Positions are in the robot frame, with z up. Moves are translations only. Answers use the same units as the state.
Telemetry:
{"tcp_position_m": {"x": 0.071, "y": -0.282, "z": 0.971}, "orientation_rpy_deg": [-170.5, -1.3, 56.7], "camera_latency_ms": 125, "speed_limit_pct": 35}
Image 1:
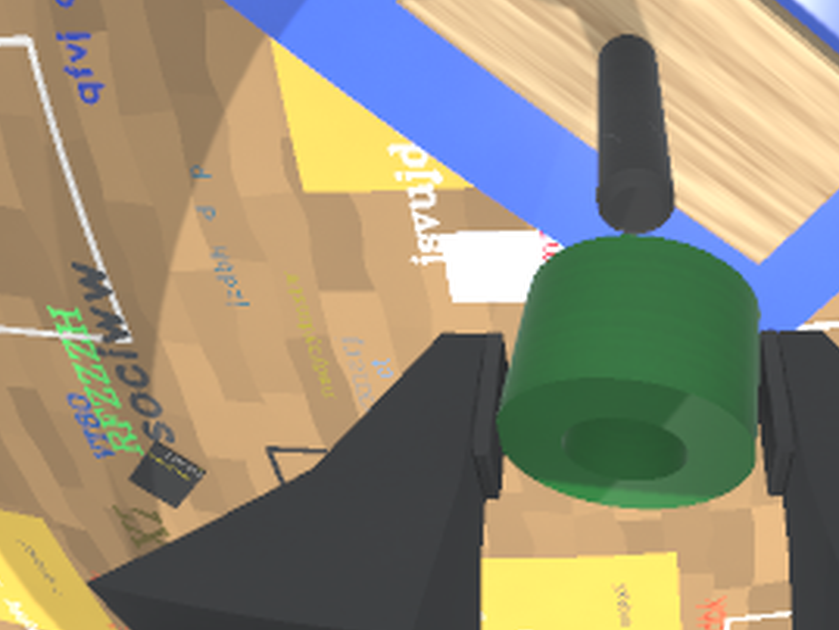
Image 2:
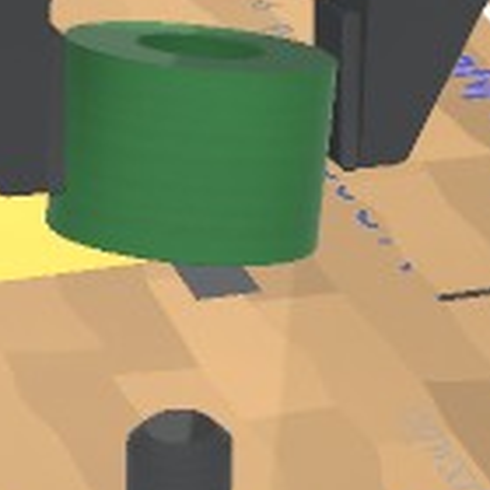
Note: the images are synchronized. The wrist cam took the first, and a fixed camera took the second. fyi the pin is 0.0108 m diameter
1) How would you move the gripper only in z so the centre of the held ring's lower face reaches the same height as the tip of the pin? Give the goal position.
{"x": 0.071, "y": -0.282, "z": 0.950}
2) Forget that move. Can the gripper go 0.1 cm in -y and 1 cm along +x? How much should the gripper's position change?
{"x": 0.010, "y": -0.001, "z": 0.000}
